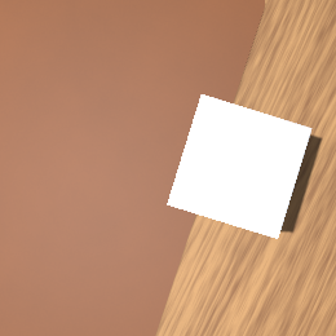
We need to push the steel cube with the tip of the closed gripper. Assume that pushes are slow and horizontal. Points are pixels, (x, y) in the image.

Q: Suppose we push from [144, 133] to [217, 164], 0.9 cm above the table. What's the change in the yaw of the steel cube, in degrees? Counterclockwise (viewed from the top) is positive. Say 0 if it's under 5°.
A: 0
